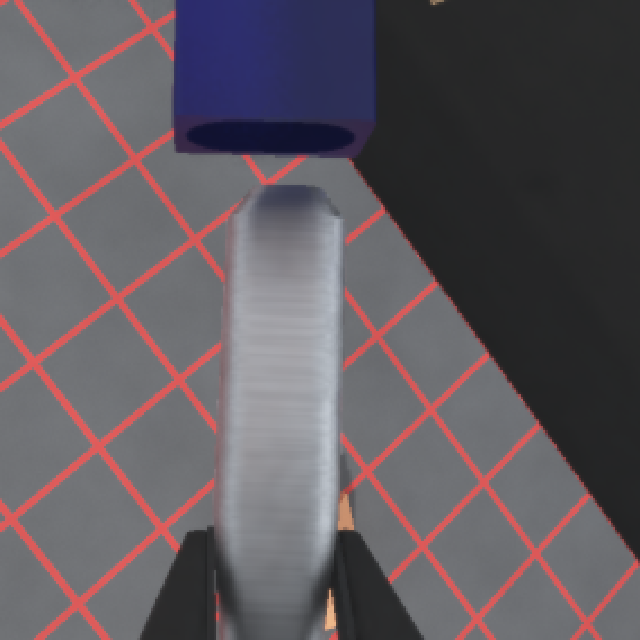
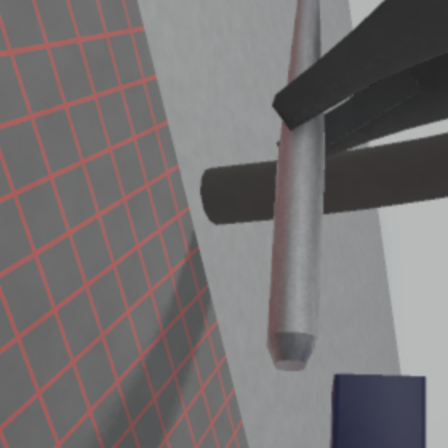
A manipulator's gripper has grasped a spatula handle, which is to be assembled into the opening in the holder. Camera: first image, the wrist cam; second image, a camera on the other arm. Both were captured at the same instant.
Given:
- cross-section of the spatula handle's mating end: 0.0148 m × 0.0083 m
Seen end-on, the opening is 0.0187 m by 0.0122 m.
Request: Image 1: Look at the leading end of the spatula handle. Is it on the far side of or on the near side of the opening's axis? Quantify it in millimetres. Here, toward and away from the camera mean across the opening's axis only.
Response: 14.8 mm to the far side
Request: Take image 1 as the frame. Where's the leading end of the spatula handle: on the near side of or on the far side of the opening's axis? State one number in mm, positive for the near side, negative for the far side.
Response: -14.8
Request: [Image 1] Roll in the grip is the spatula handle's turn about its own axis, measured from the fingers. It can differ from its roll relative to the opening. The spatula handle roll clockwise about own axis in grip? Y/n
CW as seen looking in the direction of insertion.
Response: no
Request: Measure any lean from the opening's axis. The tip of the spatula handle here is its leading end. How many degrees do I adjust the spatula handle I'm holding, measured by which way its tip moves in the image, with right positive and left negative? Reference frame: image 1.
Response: -2°
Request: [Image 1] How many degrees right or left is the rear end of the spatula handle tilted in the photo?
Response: 2° left.
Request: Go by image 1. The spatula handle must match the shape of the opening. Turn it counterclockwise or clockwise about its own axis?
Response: clockwise
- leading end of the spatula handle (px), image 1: (287, 189)
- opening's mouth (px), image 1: (270, 137)
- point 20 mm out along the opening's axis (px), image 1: (269, 318)
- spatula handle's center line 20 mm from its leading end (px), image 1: (281, 350)
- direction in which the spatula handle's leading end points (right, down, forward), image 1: [0.04, -0.98, 0.19]
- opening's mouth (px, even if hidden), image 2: (375, 384)
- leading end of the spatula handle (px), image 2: (290, 365)
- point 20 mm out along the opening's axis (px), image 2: (377, 274)
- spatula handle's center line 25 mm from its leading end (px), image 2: (297, 227)
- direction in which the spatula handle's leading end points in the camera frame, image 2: [-0.01, 0.96, -0.29]
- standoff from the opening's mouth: 2.3 mm
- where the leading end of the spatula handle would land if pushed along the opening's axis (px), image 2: (290, 379)
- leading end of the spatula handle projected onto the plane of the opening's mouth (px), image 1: (288, 171)
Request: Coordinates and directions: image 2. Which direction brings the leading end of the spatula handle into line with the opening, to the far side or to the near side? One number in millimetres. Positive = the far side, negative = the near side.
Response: 3.4
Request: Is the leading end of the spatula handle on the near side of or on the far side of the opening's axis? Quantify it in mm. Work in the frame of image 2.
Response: 3.4 mm to the near side
